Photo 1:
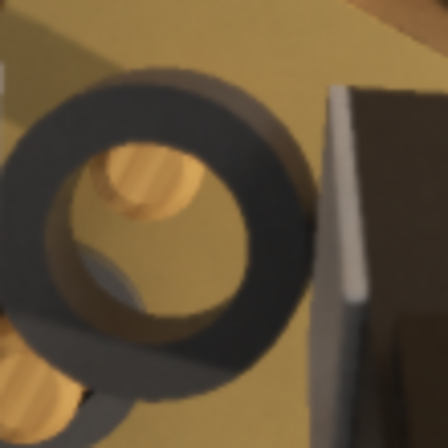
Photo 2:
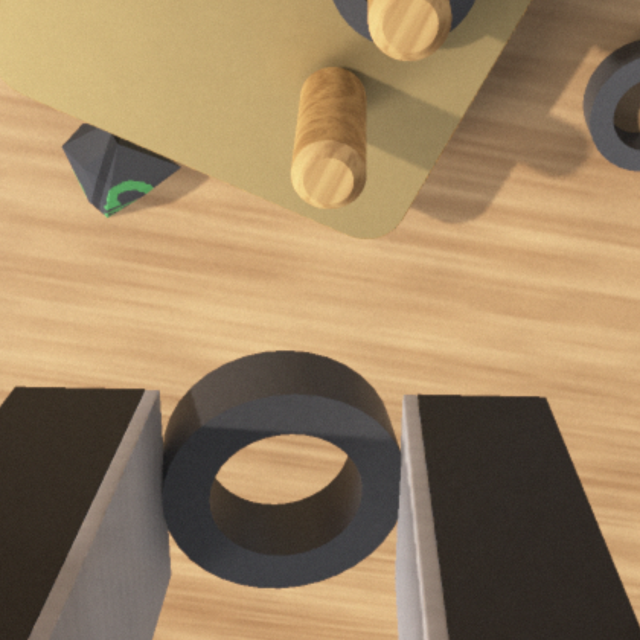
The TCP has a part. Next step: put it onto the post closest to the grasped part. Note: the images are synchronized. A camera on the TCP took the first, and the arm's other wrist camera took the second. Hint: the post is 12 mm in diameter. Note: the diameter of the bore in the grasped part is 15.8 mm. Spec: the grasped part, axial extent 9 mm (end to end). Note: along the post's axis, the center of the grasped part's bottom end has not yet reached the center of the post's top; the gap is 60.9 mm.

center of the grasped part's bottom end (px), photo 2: x=279, y=447
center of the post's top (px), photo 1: x=145, y=166
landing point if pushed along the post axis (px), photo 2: x=304, y=187
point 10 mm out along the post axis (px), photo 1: x=142, y=175
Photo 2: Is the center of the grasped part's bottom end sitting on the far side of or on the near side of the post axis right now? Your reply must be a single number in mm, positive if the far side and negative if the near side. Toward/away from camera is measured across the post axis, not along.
1.5
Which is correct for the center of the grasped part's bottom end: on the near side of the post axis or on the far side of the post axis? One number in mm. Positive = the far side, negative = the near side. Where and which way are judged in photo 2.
1.5
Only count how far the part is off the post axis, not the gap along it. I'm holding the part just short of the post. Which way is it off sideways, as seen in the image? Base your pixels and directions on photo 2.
Left.
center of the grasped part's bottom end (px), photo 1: x=167, y=221
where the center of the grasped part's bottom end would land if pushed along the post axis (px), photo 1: x=181, y=157
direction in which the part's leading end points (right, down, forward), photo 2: [-0.16, -0.53, 0.83]
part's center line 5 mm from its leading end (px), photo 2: x=283, y=475
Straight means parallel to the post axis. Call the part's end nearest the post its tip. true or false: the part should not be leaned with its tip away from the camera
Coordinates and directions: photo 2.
true
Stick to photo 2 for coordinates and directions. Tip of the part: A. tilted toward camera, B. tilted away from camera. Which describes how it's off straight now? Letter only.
B
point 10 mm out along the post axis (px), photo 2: x=326, y=212
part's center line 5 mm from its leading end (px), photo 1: x=155, y=234
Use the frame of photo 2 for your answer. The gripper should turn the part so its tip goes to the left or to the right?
So the tip goes to the right.
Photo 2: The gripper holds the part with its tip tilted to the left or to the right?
The tip is tilted to the left.
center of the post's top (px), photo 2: x=328, y=181
